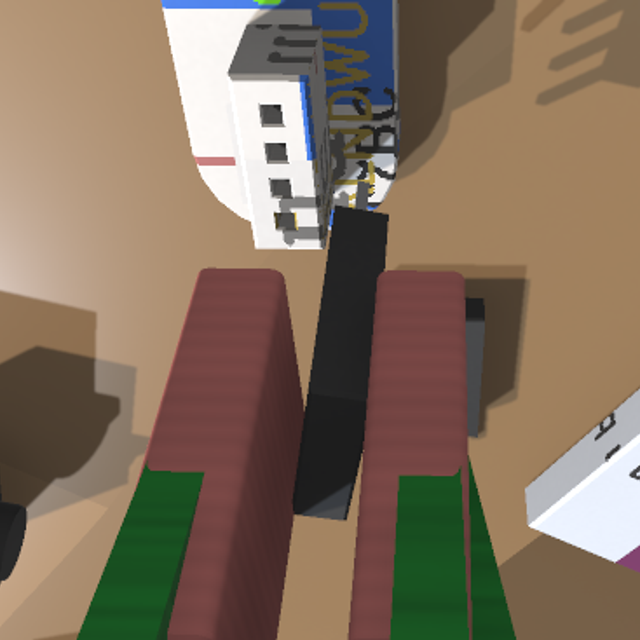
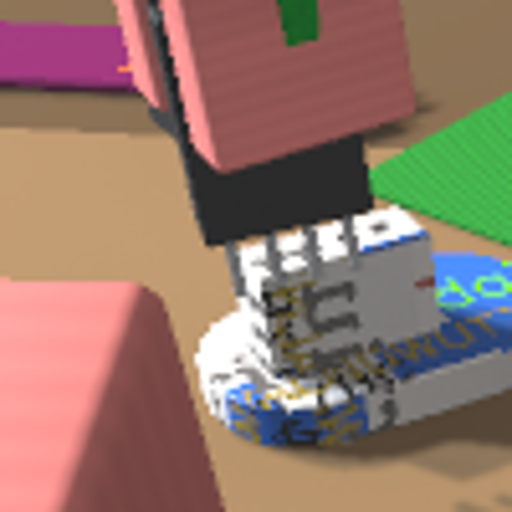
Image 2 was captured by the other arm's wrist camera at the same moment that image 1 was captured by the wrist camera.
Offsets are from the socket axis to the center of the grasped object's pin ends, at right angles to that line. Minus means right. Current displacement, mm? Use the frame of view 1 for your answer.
-7.8 mm
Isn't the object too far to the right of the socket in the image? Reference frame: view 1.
Yes
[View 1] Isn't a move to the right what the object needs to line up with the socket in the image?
No
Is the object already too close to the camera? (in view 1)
No
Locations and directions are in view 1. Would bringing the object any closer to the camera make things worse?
No
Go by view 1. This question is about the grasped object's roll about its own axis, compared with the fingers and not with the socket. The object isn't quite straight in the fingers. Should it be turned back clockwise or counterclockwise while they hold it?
It should be turned back counterclockwise, 11 degrees.
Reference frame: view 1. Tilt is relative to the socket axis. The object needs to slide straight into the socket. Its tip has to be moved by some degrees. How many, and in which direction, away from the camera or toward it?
3 degrees, away from the camera.
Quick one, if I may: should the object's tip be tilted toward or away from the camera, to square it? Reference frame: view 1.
Away
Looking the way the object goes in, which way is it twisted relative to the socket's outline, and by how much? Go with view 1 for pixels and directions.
Clockwise, 11°
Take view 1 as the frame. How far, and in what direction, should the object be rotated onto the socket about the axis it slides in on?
11 degrees counterclockwise
